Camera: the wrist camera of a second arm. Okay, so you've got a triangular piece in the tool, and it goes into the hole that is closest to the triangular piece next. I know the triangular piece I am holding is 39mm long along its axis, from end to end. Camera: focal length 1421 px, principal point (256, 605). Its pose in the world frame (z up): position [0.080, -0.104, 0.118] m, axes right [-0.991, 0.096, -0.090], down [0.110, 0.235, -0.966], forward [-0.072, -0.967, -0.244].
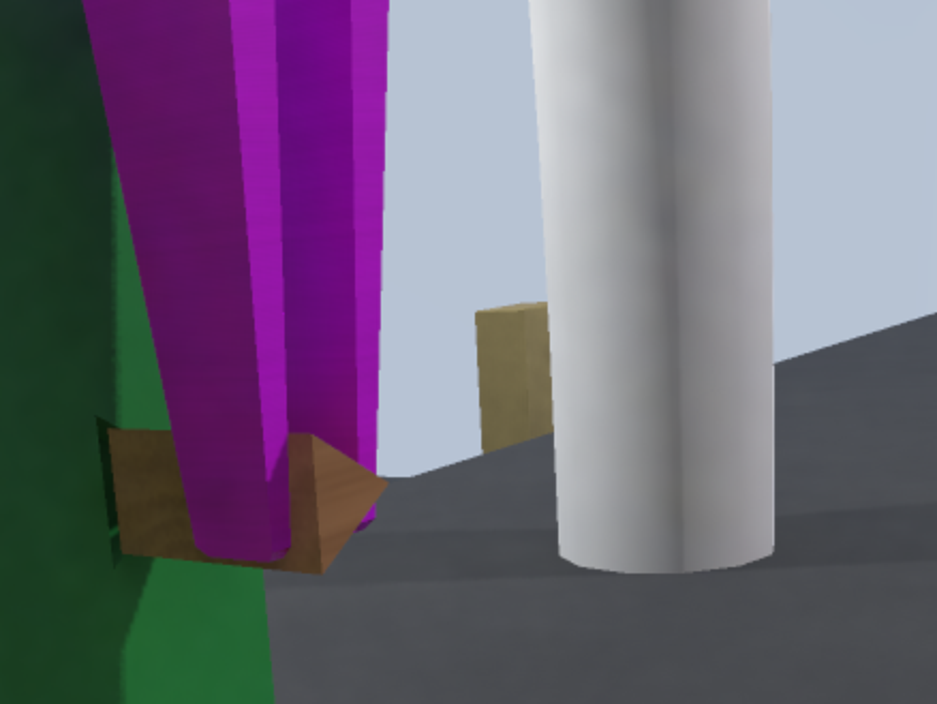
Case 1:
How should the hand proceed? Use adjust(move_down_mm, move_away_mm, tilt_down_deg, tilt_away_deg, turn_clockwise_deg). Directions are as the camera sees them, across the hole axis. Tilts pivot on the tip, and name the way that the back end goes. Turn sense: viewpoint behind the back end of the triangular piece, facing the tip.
adjust(0.0, 0.2, 0, 0, 0)
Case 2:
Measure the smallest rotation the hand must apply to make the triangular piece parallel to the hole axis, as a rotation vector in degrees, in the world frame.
[0, 0, 0]
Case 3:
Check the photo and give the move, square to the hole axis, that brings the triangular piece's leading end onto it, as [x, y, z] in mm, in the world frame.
[-0.2, -0.2, -0.1]
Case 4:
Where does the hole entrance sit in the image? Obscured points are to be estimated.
(136, 484)
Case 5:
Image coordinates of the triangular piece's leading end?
(140, 485)
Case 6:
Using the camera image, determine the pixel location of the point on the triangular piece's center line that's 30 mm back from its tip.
(291, 494)
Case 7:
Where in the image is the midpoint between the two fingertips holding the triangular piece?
(288, 542)
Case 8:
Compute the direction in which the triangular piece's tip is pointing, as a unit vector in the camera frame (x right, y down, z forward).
[-0.76, -0.10, 0.64]
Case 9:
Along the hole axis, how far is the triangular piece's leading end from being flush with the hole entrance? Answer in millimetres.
1.1 mm
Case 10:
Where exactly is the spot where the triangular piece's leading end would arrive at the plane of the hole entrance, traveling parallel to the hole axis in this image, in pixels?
(135, 484)
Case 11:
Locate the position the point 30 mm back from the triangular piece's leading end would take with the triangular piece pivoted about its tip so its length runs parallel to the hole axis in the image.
(292, 493)
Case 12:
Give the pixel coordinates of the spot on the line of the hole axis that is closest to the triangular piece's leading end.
(141, 485)
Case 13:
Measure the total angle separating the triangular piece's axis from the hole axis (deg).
0 degrees
